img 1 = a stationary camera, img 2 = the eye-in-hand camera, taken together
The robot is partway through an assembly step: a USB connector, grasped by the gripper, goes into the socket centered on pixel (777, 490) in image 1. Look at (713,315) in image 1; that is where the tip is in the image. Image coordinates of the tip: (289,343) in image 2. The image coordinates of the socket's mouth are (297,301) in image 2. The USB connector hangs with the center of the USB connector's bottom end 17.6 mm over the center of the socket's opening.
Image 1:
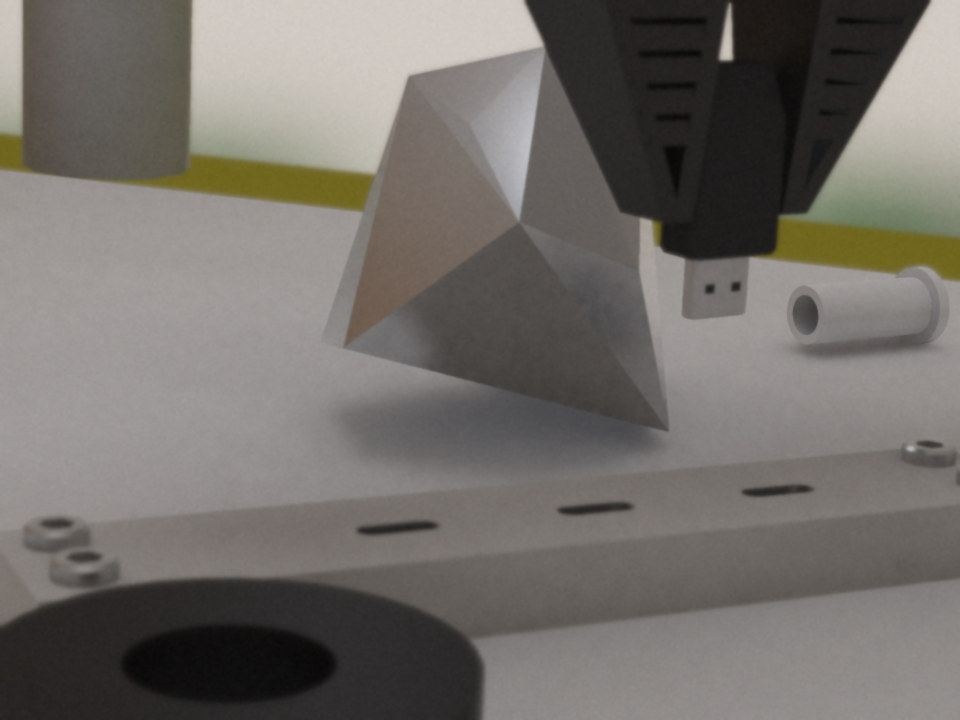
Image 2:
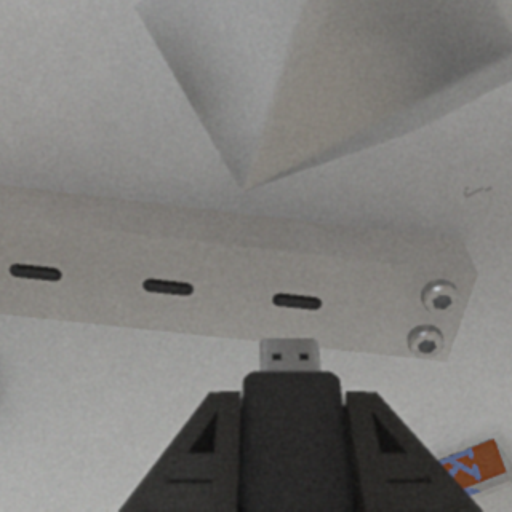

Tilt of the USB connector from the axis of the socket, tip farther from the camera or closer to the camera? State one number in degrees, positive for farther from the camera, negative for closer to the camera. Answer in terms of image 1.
0

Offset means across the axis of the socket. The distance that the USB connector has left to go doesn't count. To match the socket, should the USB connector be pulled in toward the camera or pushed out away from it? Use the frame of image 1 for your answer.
Pulled in

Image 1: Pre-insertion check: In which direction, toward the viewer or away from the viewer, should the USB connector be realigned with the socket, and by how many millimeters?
Toward the viewer, 6.1 mm

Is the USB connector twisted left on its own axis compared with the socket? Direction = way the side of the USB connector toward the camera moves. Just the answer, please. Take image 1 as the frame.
no

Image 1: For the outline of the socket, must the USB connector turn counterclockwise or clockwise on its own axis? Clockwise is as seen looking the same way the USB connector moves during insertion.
clockwise

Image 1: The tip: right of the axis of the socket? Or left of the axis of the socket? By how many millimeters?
left, 8.4 mm

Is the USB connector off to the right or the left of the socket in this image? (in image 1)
The left
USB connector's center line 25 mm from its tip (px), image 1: (729,87)
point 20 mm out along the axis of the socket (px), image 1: (792,310)
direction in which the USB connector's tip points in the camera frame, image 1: [-0.04, 0.97, 0.23]
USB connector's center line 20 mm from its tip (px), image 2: (295,496)
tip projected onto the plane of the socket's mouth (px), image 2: (284,255)
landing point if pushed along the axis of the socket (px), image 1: (702,469)
